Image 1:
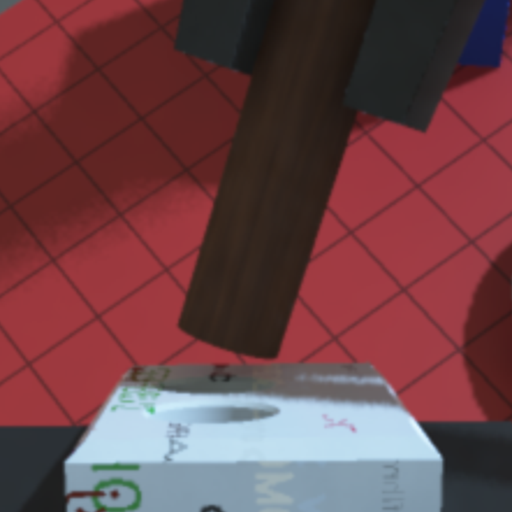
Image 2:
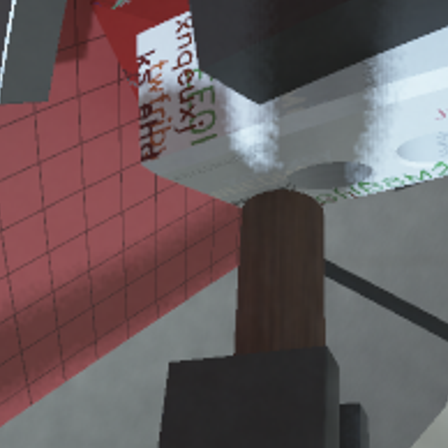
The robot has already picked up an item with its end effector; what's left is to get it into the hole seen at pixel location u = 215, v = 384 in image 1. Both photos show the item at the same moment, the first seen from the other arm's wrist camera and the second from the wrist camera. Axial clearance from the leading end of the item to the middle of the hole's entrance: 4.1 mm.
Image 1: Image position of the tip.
[227, 340]

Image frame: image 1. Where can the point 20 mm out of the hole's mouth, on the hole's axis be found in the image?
[213, 204]

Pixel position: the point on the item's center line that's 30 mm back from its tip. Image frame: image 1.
[307, 86]

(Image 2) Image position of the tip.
[282, 214]

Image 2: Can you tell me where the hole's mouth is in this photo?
[330, 178]

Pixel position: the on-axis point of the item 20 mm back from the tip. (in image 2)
[280, 331]

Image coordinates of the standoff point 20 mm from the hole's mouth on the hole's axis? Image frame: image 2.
[344, 308]

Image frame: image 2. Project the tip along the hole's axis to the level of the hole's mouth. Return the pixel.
[280, 189]

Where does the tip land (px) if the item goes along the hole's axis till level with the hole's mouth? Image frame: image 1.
[228, 374]

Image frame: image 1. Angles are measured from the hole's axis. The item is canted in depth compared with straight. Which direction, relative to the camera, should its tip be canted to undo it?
Toward the camera

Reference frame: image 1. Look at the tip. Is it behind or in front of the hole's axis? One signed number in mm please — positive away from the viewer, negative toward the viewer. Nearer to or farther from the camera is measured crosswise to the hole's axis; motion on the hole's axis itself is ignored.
8.0

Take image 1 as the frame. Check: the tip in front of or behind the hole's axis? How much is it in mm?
behind, 8.0 mm

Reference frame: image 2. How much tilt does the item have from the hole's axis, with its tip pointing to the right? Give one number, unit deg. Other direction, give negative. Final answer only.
5

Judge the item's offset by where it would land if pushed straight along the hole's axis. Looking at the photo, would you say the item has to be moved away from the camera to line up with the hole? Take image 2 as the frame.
No

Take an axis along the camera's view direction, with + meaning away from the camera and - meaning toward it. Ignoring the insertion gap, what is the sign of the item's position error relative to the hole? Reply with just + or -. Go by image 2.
+

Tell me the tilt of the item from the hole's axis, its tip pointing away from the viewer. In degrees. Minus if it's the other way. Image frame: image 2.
18

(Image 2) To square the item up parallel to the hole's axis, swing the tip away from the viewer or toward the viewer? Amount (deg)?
toward, 18°
